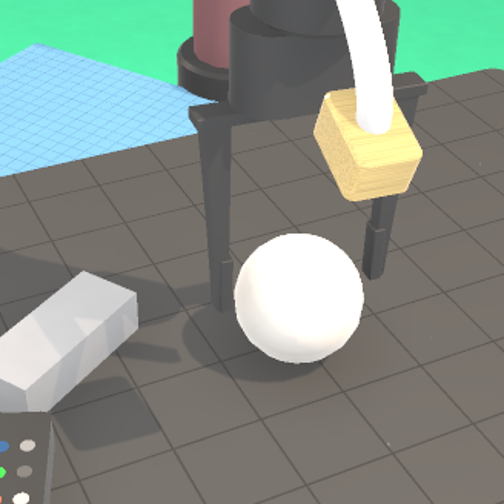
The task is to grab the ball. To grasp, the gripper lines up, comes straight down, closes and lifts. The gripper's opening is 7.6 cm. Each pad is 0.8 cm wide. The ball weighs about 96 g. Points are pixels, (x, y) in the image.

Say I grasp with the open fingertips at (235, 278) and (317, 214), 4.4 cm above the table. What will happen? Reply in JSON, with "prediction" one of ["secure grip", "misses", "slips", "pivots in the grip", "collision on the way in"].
{"prediction": "collision on the way in"}
